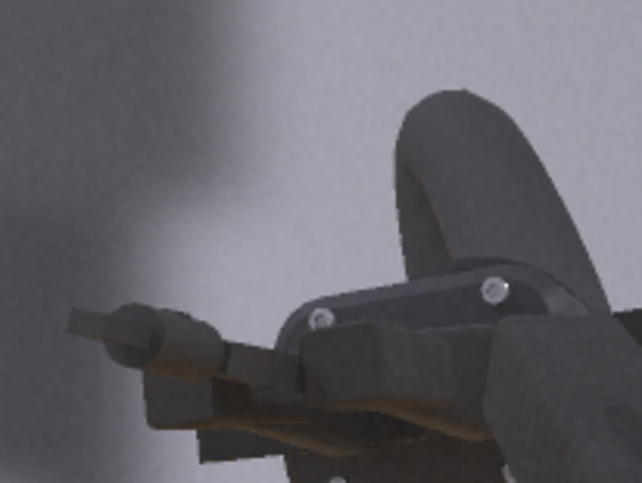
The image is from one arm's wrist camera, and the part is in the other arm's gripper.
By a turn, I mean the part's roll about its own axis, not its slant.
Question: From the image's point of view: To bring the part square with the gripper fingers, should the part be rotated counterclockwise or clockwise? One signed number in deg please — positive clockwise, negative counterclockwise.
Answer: -18
